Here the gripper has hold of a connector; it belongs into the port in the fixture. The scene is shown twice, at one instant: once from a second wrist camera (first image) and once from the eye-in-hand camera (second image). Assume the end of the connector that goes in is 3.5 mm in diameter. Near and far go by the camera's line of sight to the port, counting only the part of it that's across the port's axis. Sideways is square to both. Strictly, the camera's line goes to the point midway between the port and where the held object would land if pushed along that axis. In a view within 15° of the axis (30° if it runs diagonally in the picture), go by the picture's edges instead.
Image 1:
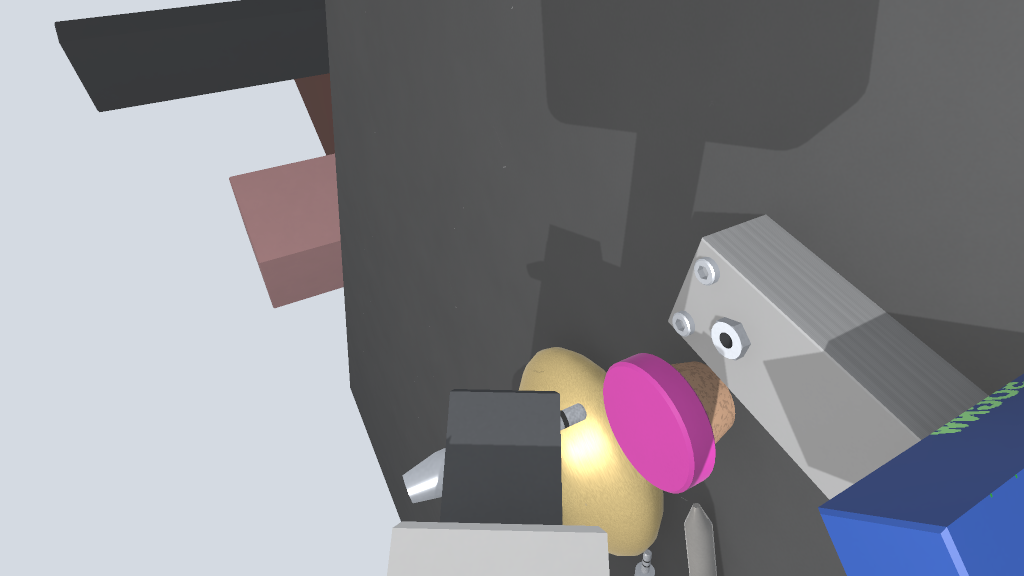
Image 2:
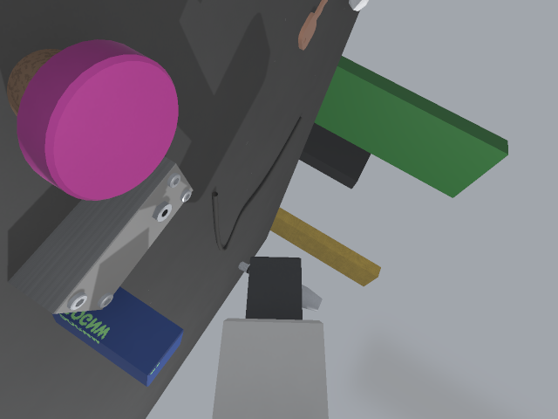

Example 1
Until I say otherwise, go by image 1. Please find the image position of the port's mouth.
(726, 340)
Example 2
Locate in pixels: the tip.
(583, 410)
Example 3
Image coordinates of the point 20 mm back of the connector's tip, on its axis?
(492, 451)
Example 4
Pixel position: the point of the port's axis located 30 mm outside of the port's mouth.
(620, 388)
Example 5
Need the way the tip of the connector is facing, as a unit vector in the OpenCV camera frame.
[0.91, -0.35, 0.21]
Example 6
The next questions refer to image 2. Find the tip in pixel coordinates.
(239, 264)
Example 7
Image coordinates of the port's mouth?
(164, 213)
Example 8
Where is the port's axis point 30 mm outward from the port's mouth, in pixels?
(221, 248)
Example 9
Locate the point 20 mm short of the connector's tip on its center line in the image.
(281, 285)
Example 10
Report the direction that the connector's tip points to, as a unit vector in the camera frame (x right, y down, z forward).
[-0.89, -0.39, 0.22]
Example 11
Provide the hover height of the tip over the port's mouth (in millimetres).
40.6
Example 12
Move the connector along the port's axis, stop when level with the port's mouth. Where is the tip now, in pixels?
(163, 216)
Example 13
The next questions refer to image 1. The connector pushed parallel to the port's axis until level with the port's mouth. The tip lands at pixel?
(732, 341)
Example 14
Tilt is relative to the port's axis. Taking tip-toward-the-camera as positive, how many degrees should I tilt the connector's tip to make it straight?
-10 degrees
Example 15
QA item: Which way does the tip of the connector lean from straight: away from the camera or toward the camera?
The tip leans 10° toward the camera.
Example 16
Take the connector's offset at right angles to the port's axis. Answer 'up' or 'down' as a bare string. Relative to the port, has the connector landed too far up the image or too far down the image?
down
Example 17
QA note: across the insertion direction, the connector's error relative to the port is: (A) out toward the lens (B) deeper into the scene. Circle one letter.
A
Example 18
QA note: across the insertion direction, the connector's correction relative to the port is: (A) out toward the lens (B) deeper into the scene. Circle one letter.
B
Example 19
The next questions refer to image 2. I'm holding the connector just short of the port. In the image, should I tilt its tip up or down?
Up
